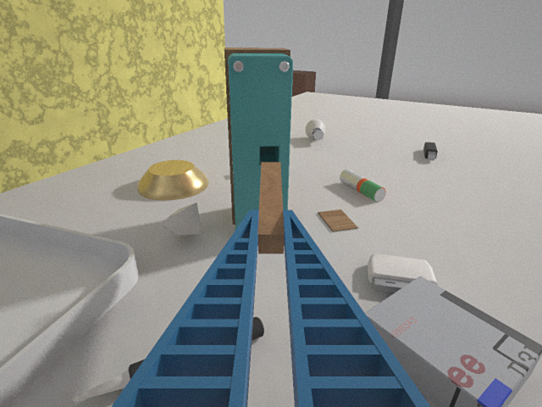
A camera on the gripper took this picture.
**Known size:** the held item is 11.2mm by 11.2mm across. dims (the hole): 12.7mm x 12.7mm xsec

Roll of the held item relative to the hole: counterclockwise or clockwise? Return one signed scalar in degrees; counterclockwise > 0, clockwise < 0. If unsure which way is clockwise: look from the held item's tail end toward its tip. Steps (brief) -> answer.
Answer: Across its tip, its midline runs from (261, 170) to (280, 170)
Matched to the hole, that would run from (261, 170) to (280, 171)
So it's rolled about 1° counterclockwise
Final answer: 1

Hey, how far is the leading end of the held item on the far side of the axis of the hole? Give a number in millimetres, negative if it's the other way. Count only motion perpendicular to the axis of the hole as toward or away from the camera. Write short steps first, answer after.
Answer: Tip at (270, 170), hole at (269, 156)
Gap along the axis ≈ 22.9 mm
Pushed straight in, it lands at (266, 158)
Its miss has a component of 1.0 px to the far side
Scale that way ≈ 1.46 px/mm
Offset = 1.0 / 1.46 = 0.7 mm
Final answer: 0.7

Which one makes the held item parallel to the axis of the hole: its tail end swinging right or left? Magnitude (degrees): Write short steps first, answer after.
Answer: Tip at (270, 170)
50 mm back along its center line: (270, 222)
If it were straight, that would be at (283, 210)
The difference has a component of 16.1 px left
At about 2.15 px/mm, that's 16.1 / 2.15 = 7.5 mm
Its tail end leans asin(7.5 / 50) = 9° that way, so its tip points right
Final answer: 9 degrees right

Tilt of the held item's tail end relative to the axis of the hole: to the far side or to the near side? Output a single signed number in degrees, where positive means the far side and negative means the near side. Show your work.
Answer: Tip at (270, 170)
50 mm back along its center line: (270, 222)
If it were straight, that would be at (283, 210)
The difference has a component of 8.0 px to the far side
At about 1.87 px/mm, that's 8.0 / 1.87 = 4.3 mm
Its tail end leans asin(4.3 / 50) = 5° that way, so its tip points to the near side
Final answer: 5

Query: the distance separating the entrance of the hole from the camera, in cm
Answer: 22.3 cm

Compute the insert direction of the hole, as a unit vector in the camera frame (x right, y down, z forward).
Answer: [-0.12, -0.45, 0.89]

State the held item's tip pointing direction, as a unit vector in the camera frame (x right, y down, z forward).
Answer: [0.00, -0.56, 0.83]

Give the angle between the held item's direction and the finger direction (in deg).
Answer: 11
